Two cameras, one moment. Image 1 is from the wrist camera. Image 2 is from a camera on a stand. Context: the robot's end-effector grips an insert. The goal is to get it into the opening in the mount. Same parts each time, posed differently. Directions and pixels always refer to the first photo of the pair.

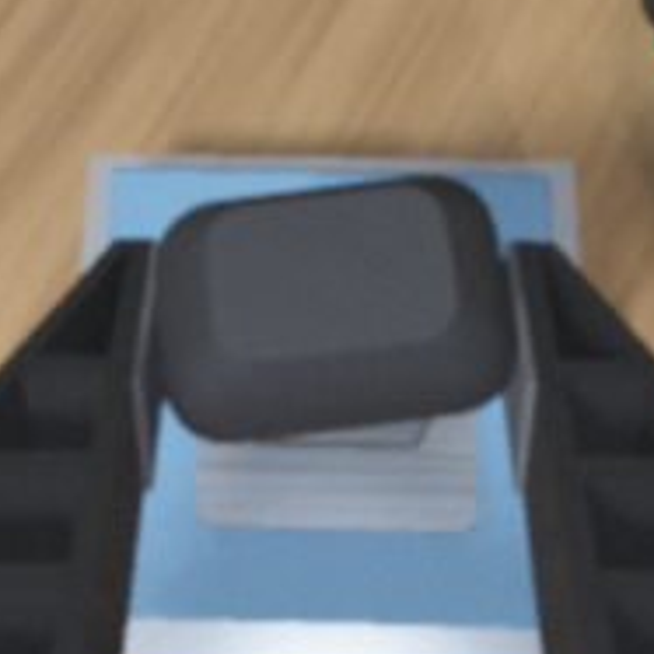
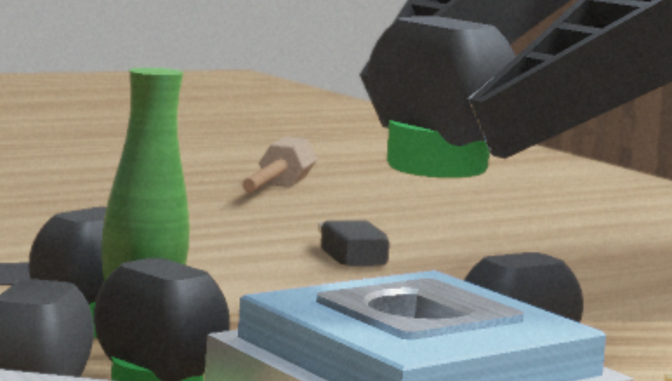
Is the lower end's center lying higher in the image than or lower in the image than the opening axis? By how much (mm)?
2.0 mm lower
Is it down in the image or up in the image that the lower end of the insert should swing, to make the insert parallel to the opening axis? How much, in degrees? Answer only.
1.8 degrees up
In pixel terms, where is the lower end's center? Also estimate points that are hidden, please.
(336, 355)
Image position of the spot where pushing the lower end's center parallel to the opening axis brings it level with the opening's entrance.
(336, 401)
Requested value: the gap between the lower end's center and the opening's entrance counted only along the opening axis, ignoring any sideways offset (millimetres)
28.9

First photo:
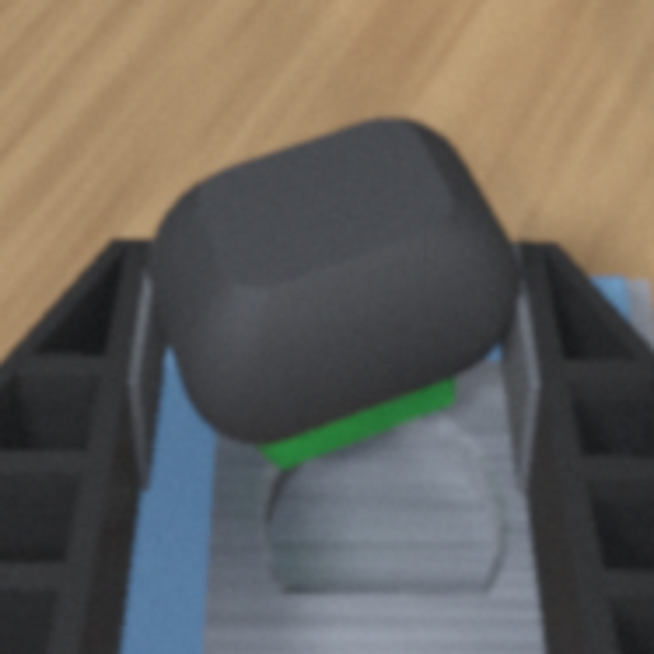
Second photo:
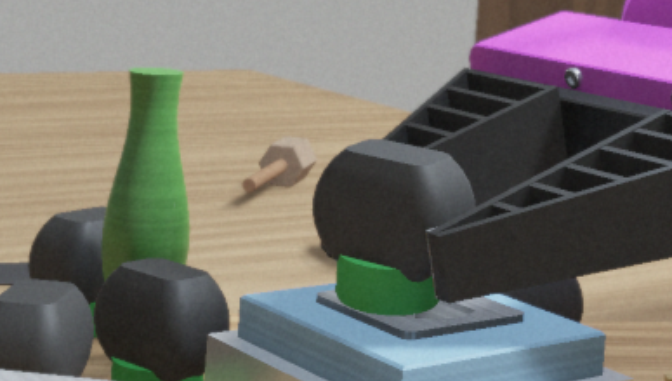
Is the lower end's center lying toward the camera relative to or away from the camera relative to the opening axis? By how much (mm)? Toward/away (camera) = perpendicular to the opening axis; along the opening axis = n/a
11.4 mm away
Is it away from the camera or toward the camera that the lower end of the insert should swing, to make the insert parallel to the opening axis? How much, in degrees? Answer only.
3.2 degrees away
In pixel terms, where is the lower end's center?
(345, 386)
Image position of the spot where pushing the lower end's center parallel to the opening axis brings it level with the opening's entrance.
(344, 401)
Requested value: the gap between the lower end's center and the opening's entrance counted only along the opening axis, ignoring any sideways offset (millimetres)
3.3

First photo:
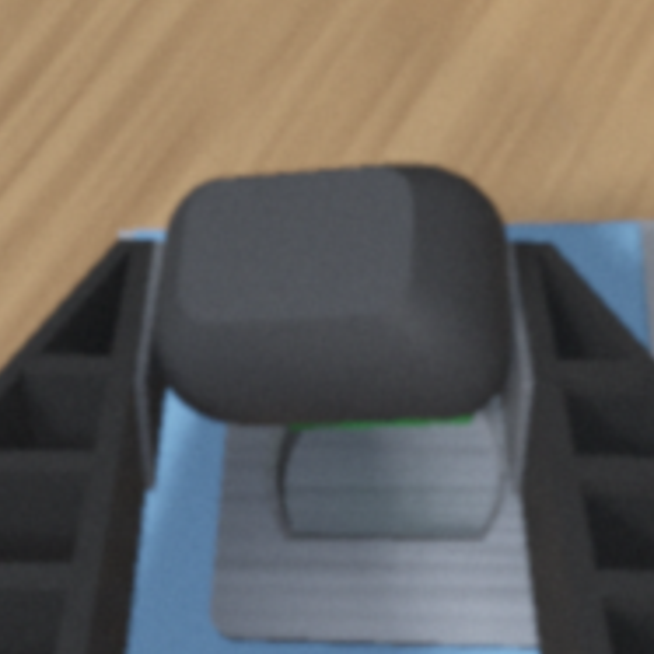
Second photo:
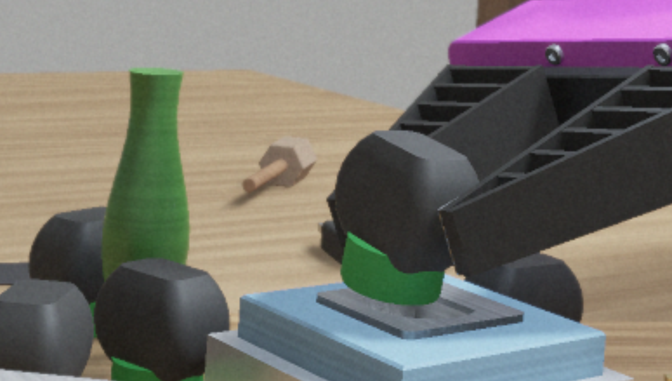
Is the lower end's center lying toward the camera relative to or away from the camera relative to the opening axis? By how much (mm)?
7.8 mm away
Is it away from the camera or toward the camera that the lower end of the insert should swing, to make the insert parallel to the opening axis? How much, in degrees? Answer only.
0.5 degrees toward
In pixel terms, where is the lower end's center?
(383, 368)
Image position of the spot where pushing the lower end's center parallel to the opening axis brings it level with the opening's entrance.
(388, 385)
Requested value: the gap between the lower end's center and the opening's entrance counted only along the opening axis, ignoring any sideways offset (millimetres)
4.4

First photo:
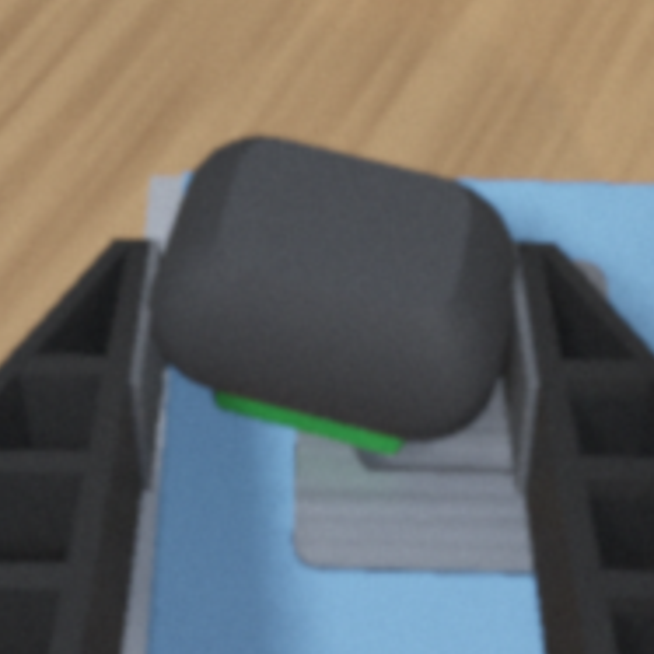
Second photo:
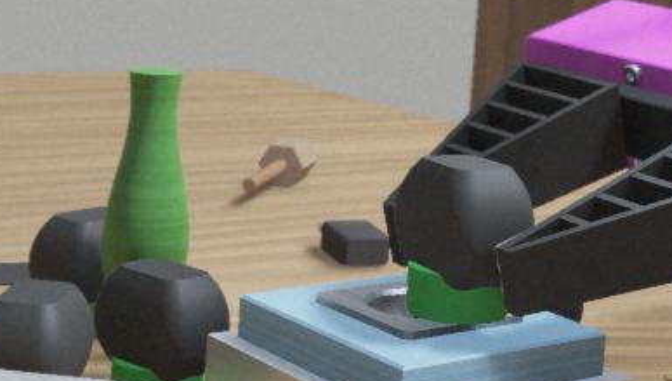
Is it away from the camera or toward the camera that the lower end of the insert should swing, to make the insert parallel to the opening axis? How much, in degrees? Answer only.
0.5 degrees away
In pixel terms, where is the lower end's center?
(318, 377)
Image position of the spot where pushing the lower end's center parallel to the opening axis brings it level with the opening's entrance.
(318, 385)
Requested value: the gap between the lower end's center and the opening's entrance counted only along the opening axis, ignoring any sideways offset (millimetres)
1.8

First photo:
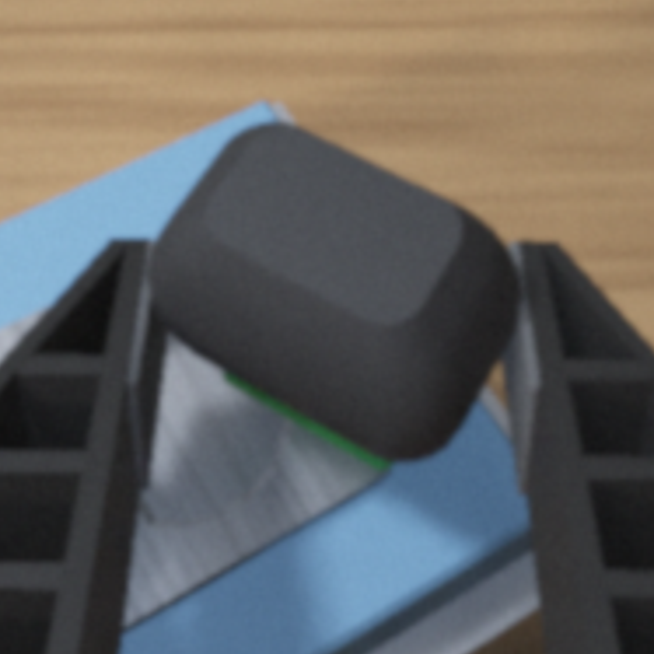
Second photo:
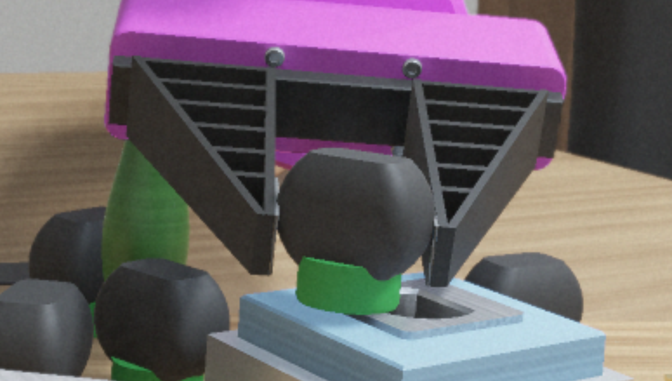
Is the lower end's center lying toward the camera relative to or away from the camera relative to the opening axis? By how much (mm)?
2.1 mm away
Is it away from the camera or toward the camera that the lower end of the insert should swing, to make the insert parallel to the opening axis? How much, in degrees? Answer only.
1.9 degrees toward
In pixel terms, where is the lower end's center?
(333, 377)
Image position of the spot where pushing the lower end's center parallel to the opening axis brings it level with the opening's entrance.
(333, 379)
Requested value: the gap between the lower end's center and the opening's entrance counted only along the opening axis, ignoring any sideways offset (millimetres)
0.5

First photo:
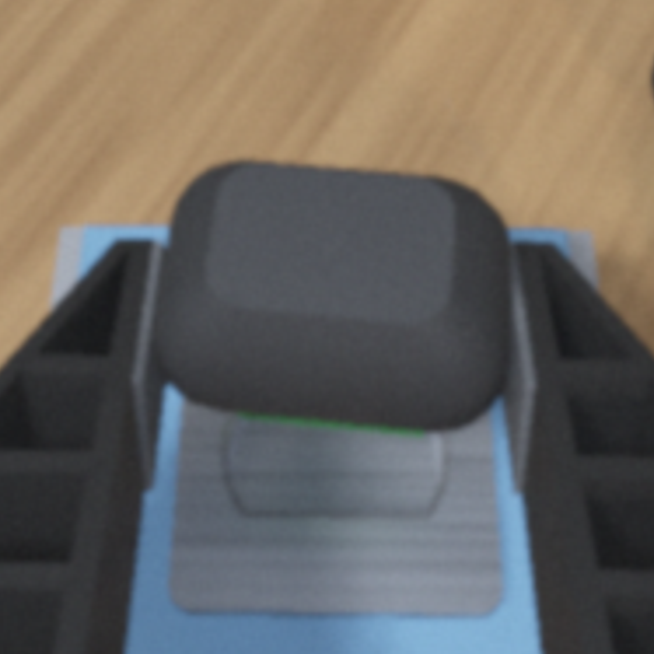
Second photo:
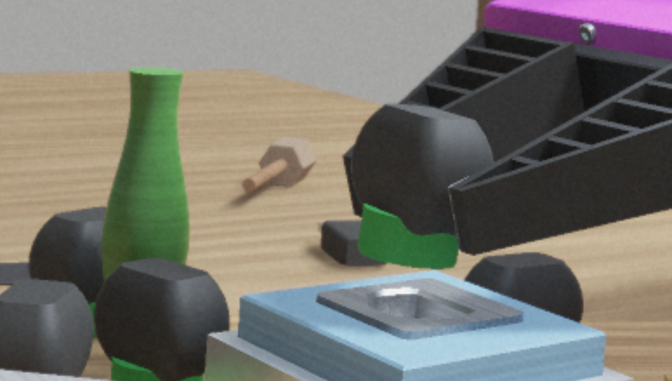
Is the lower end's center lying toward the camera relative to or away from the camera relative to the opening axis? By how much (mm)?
4.0 mm away
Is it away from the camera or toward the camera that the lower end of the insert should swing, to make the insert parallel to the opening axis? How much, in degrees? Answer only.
5.0 degrees toward
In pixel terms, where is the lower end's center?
(336, 369)
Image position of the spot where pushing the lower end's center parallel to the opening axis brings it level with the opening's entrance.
(336, 410)
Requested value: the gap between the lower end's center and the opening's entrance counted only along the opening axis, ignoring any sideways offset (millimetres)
10.2
